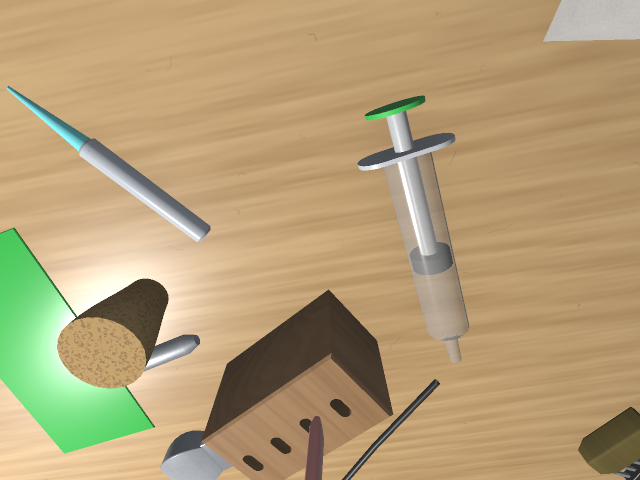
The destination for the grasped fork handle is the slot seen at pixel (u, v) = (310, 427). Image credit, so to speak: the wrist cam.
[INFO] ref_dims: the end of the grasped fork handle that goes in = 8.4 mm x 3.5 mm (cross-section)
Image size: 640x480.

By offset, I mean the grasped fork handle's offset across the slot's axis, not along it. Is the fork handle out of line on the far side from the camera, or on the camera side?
On the camera side, 16.6 mm.

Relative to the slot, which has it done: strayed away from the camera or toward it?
toward

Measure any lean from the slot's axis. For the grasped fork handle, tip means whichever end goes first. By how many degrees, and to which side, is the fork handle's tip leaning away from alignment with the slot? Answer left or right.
3 degrees, right

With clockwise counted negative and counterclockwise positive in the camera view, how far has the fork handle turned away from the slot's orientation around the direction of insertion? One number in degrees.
-30°

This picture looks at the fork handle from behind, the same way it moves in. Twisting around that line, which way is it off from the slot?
Clockwise.

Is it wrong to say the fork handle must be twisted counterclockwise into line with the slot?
No

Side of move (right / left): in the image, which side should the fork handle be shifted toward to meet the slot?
Left

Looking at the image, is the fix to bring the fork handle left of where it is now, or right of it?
The fix is to bring it left.

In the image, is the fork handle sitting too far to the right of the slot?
Yes
